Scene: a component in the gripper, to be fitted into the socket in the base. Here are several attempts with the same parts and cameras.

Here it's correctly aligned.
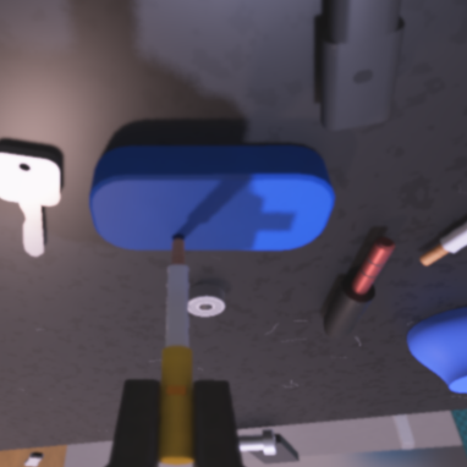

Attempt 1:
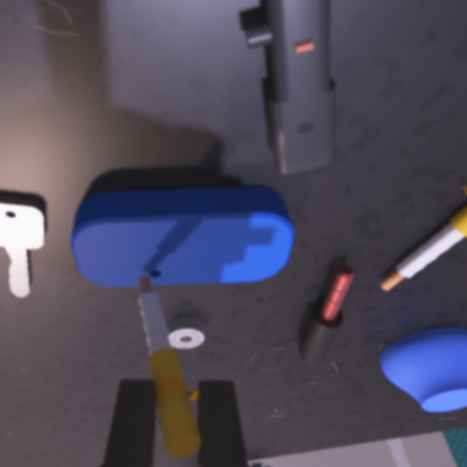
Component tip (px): x=144, y=280
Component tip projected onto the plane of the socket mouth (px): x=144, y=274
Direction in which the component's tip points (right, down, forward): [-0.20, -0.50, 0.84]
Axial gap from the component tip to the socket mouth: 3 mm
